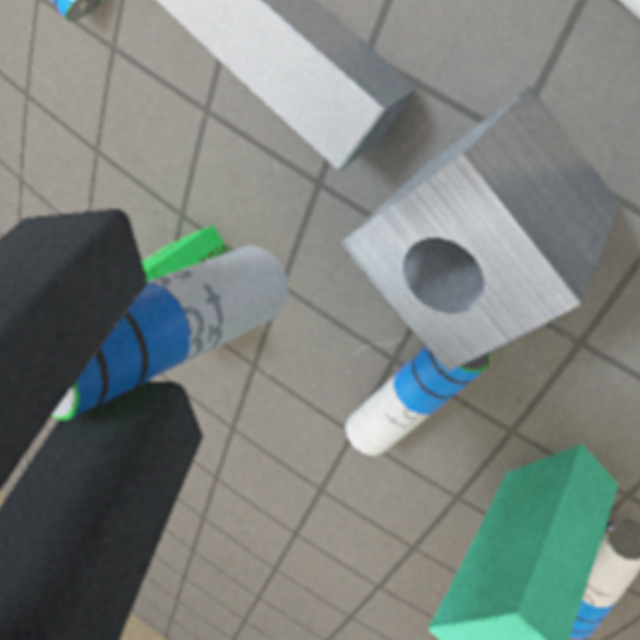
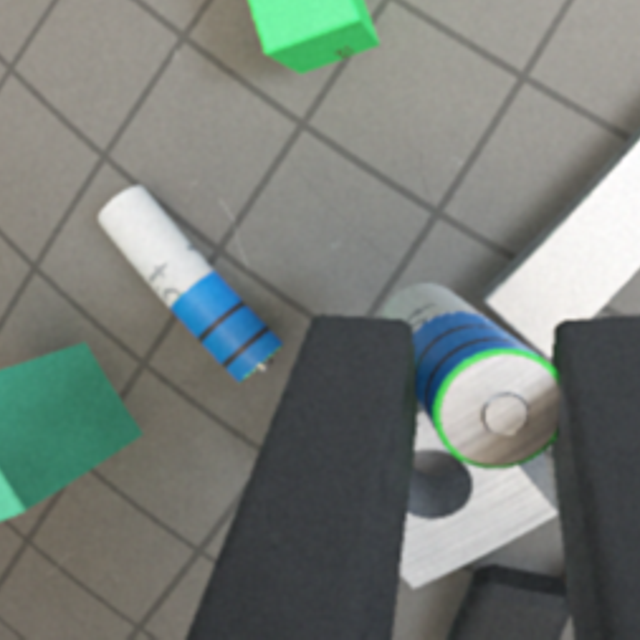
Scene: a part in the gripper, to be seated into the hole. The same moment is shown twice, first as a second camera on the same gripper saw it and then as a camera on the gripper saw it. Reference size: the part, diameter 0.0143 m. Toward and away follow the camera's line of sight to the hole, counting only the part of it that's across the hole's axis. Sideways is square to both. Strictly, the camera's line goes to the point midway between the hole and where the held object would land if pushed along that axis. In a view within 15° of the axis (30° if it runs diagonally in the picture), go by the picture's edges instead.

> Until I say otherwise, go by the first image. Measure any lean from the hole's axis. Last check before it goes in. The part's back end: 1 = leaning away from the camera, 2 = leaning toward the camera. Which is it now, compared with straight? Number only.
2

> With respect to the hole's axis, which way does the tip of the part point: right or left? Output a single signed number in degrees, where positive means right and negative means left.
10

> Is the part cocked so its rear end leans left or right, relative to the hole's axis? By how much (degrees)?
left, 10°

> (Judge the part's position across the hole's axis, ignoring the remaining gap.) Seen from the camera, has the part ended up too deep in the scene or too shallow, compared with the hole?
Too deep

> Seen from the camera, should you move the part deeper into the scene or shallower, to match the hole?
Shallower
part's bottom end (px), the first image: (258, 282)
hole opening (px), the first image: (442, 276)
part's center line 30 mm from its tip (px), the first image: (144, 331)
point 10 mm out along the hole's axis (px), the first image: (419, 306)
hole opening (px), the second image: (430, 484)
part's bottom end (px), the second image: (424, 323)
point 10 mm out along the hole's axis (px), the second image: (426, 506)
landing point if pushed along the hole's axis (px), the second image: (427, 314)
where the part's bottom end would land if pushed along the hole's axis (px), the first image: (282, 262)

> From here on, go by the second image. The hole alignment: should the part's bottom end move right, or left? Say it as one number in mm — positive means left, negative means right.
-8
